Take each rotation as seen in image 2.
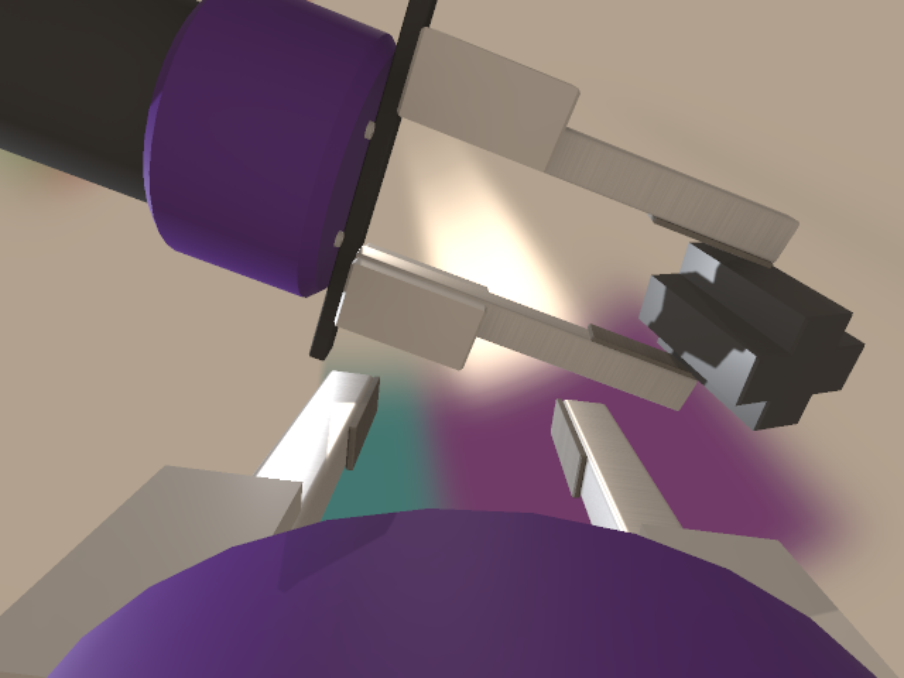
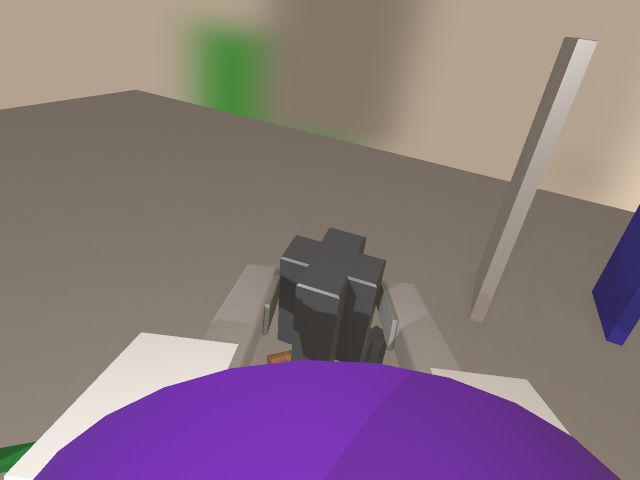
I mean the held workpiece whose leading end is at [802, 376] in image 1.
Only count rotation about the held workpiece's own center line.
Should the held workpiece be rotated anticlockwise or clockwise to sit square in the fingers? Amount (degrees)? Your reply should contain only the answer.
15° anticlockwise

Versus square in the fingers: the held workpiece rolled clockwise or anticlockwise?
Clockwise
